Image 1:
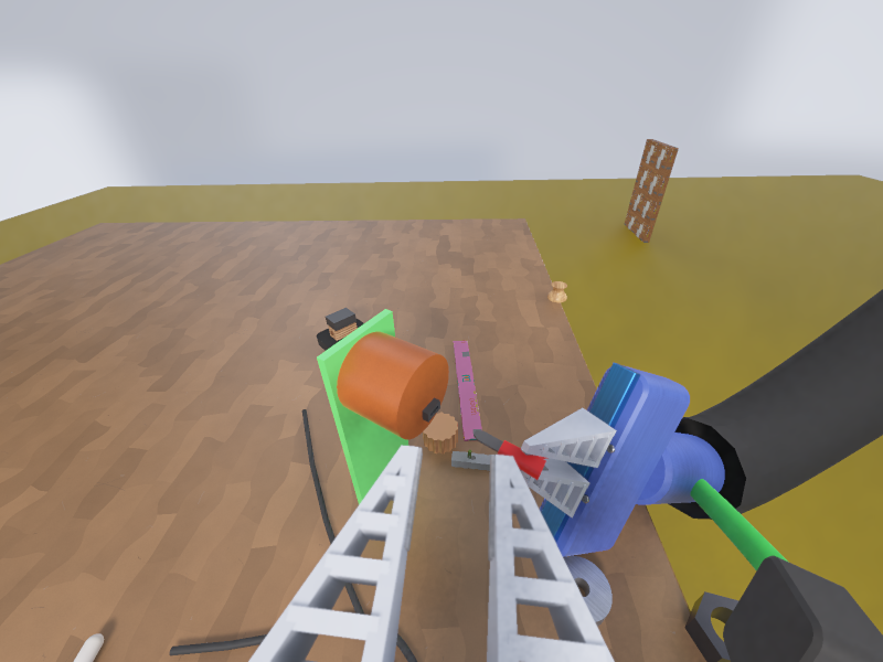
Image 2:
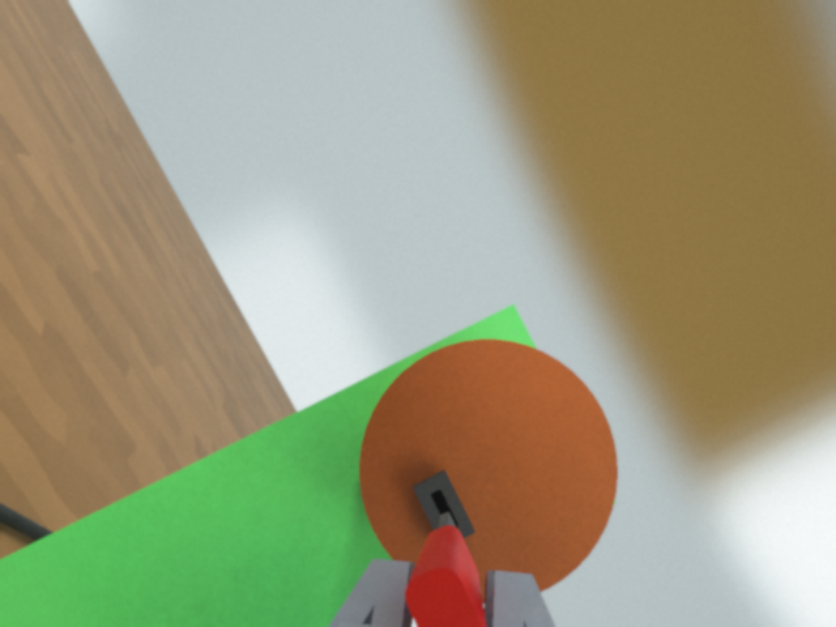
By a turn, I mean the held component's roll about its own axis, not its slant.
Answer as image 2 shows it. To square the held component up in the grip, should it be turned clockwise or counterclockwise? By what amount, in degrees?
Clockwise, 29.0°
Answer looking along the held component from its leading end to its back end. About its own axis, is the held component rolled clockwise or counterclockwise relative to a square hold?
Clockwise
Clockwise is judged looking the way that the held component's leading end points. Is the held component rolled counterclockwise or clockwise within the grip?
Counterclockwise
